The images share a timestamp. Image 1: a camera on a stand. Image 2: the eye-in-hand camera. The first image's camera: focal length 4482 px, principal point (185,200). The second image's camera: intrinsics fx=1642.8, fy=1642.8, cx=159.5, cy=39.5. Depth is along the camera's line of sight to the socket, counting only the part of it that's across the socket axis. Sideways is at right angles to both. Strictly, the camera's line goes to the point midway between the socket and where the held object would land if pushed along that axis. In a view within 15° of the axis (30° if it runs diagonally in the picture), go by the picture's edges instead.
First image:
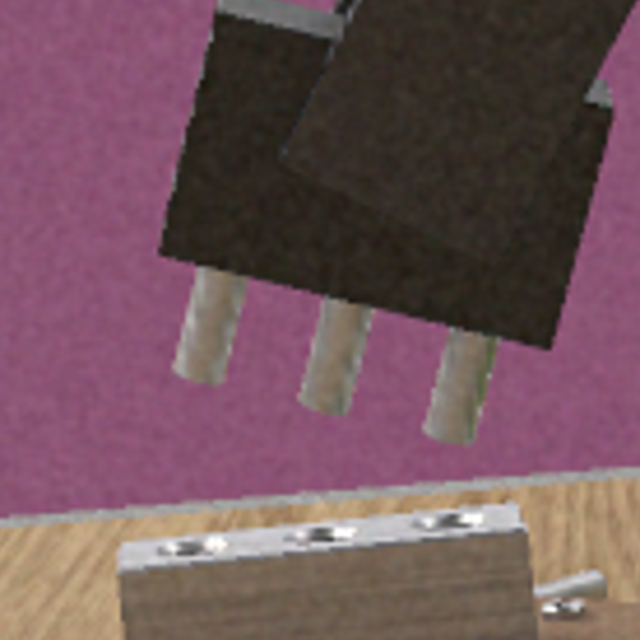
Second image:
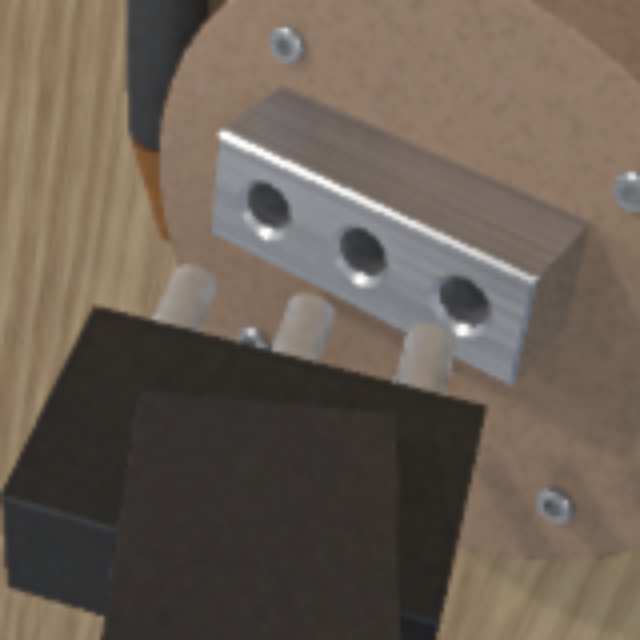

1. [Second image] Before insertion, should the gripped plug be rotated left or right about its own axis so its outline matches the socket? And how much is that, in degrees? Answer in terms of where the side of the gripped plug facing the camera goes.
Left, 1 degree
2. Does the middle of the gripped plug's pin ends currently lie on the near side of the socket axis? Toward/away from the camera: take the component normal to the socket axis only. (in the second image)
Yes
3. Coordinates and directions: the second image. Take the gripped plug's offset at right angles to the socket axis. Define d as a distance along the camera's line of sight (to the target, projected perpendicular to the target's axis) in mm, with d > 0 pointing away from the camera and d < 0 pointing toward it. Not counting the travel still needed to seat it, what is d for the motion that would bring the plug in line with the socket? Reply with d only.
1.6
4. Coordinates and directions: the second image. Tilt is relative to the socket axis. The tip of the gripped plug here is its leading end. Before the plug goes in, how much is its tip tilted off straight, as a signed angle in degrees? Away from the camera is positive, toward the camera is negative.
+4°
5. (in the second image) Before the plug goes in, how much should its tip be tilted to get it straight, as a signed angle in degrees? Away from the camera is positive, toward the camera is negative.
-4°
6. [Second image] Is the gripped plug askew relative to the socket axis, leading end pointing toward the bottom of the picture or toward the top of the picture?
Up
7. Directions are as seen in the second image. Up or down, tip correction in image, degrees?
Down 20°
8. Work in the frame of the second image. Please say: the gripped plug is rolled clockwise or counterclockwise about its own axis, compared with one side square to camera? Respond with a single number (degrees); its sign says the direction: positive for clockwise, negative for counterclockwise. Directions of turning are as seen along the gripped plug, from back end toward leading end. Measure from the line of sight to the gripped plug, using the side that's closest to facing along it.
-9
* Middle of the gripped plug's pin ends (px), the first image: (323,406)
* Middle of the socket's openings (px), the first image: (320,535)
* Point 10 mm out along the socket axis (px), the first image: (309,428)
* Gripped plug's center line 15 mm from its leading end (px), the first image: (362,253)
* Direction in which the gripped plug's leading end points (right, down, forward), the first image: [-0.23, 0.95, 0.22]
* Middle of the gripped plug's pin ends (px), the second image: (311,311)
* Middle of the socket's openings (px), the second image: (359,256)
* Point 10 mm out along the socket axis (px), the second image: (307,302)
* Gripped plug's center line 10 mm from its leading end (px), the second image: (285,385)
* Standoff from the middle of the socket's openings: 0.0118 m
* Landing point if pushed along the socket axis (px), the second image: (373,254)
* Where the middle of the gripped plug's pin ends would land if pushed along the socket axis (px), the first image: (335,531)
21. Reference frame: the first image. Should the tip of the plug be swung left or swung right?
It should be swung right.
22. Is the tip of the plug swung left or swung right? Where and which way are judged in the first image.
It's swung left.
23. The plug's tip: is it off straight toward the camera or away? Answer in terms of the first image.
Away, by 7°.
